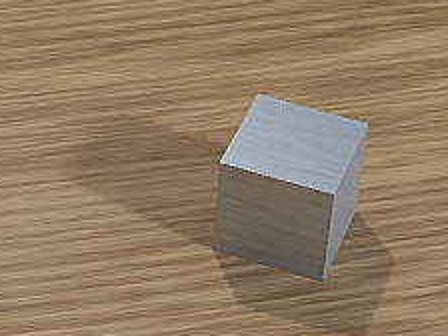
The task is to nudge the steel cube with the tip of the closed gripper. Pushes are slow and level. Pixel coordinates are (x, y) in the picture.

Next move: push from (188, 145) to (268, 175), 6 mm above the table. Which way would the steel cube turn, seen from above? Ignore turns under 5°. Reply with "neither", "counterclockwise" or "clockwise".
clockwise
